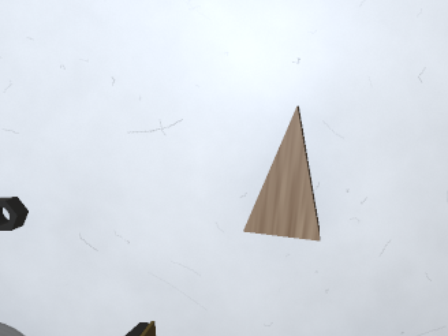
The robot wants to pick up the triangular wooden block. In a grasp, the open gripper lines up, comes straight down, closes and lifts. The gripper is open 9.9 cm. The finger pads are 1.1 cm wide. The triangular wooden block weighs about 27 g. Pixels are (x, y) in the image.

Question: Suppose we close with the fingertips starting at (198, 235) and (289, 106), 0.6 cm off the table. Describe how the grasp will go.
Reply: A finger hits the triangular wooden block on the way in.
